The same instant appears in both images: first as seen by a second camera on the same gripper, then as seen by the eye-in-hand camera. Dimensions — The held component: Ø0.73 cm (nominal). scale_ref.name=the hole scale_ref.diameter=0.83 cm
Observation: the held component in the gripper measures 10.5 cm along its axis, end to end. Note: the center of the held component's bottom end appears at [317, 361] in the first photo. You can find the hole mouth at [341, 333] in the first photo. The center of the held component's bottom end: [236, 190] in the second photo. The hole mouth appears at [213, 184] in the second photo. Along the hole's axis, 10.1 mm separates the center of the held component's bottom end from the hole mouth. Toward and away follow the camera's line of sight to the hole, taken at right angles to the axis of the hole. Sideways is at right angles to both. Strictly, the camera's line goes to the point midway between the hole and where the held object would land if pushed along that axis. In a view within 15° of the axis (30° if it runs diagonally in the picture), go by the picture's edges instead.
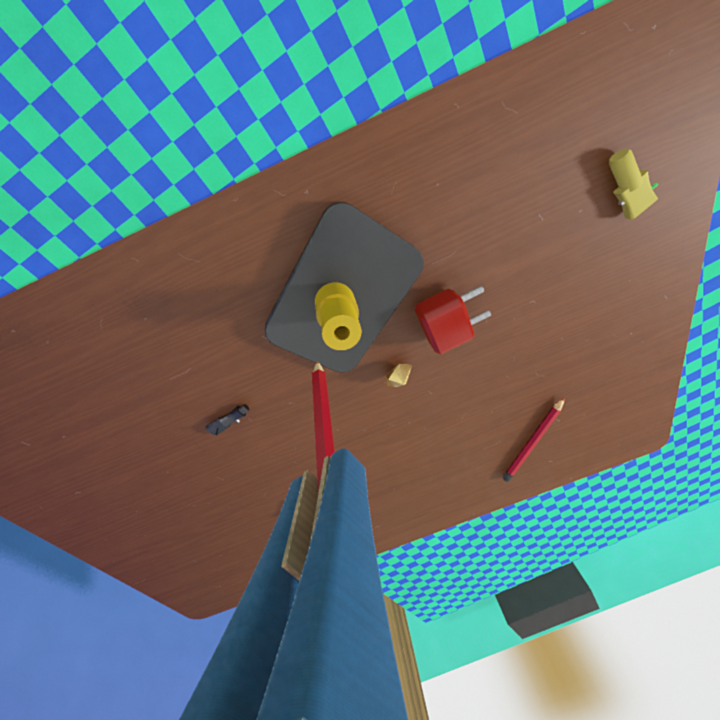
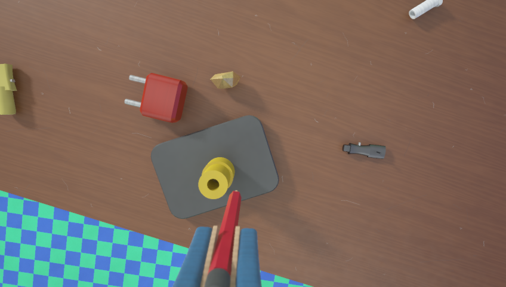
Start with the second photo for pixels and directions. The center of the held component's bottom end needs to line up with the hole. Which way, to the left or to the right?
left
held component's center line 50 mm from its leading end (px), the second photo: [230, 221]
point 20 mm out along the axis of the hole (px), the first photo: [346, 353]
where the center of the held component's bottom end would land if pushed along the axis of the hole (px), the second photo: [237, 186]
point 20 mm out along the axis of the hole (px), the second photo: [208, 193]
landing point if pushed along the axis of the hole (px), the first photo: [316, 351]
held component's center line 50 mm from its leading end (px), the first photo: [323, 433]
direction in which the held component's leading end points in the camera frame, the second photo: [0.00, -0.11, 0.99]
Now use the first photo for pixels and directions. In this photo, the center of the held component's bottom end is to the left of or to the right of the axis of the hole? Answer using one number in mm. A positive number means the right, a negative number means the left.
-14
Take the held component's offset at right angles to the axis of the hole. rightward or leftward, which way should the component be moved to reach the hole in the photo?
rightward
